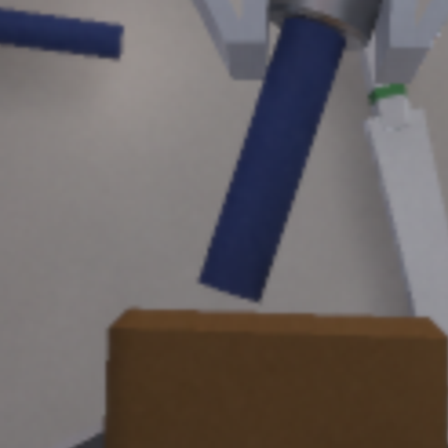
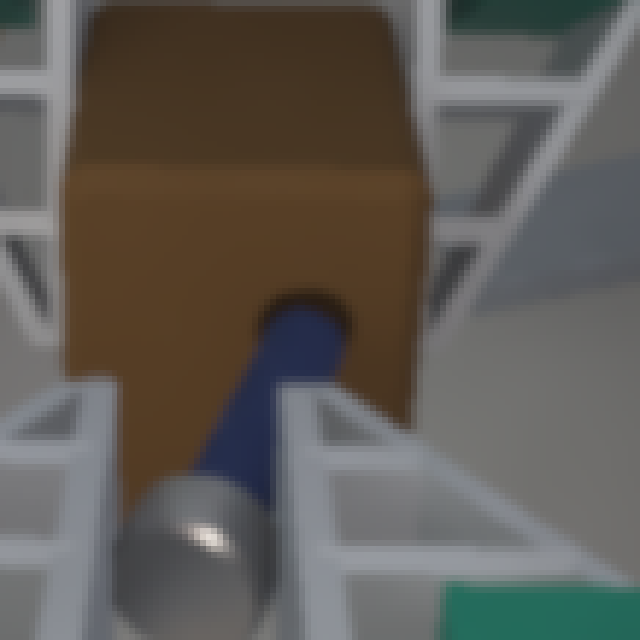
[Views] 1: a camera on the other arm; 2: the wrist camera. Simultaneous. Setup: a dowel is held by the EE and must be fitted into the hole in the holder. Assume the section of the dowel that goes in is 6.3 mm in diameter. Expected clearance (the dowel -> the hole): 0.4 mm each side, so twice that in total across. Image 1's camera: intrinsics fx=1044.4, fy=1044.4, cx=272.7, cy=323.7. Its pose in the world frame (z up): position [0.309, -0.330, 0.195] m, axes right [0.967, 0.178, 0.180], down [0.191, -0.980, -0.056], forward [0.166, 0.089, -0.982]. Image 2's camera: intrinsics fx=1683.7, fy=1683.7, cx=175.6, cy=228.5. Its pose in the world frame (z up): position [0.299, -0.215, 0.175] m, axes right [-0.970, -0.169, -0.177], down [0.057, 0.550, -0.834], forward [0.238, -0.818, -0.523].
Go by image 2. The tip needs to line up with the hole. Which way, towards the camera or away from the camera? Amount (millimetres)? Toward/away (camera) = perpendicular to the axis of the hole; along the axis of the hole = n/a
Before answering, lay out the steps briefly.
Image 2: tip at (304, 344), hole at (306, 331)
Image 1: tip at (228, 292), hole at (225, 314)
Let g be the gap along the axis, d the offset away from image 2's camera, and s the offset to the right in image 2
s ≈ -0.2 mm
In image 2 it looks 1.0 mm out along the axis: 0.55 g + 0.84 d = 1.0
In image 1 it looks 2.0 mm out along the axis: 1.0 g - 0.02 d = 2.0
Solving: g = 2.0 mm, d = -0.1 mm
Answer: 0.1 mm away
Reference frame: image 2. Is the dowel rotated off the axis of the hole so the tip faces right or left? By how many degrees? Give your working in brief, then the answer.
Tip at (304, 344)
30 mm back along its center line: (190, 576)
If it were straight, that would be at (326, 608)
The difference has a component of 132.8 px left
At about 15.89 px/mm, that's 132.8 / 15.89 = 8.4 mm
Its back end leans asin(8.4 / 30) = 16° that way, so its tip points right
Answer: 16° right
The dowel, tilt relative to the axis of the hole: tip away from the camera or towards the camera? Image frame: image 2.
away
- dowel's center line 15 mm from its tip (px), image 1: (278, 142)
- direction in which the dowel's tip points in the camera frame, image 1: [-0.31, 0.95, 0.03]
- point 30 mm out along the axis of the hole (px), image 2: (328, 587)
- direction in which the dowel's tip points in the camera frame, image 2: [0.31, -0.43, 0.85]
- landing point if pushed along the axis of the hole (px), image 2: (303, 330)
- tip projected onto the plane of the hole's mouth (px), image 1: (227, 314)
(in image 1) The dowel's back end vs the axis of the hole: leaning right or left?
right
